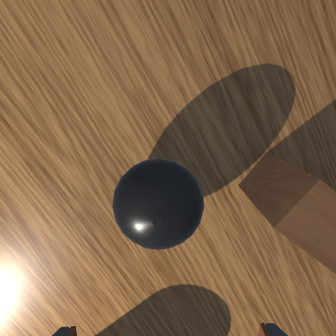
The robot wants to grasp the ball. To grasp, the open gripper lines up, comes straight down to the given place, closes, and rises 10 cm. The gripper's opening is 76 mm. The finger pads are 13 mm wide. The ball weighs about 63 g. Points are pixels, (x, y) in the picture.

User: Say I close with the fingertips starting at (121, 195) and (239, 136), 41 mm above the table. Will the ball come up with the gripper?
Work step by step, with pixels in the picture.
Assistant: Way in: a finger hits the ball at (123, 209).
Answer: No.
